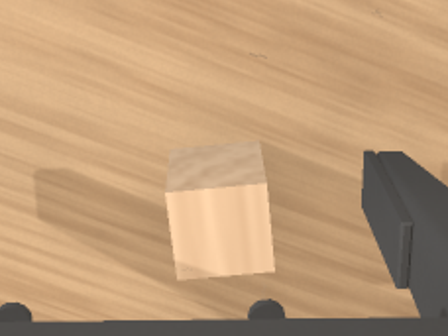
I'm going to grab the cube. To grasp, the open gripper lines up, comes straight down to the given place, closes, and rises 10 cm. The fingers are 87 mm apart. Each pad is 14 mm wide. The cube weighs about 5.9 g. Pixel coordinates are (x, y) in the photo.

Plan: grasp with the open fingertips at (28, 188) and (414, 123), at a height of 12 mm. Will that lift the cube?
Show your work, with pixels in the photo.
Way in: clear.
The fingers overlap it by 10 mm from their tips.
Width at the pads: 21 mm
Once gripped, the pads press on it head-on.
Weight: about 5.9 g
Center of mass: (219, 207), 10 mm horizontally from the middle of where it's gripped
The pads can hold that.
Answer: Yes
